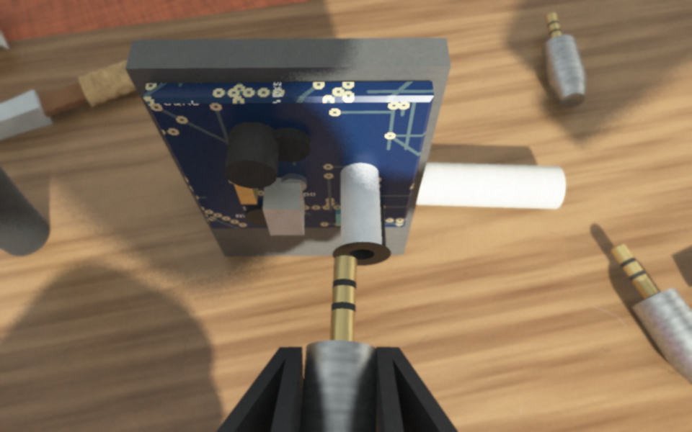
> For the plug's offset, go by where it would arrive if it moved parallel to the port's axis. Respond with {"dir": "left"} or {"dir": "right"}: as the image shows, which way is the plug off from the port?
{"dir": "left"}
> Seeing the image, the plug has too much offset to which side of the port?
The left
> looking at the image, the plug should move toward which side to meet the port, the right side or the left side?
the right side
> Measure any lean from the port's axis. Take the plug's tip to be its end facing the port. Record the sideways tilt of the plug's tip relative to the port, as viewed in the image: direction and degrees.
Right, 3°
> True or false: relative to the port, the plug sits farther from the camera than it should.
False
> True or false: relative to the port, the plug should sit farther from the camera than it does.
True
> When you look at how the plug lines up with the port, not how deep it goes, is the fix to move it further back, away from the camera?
Yes
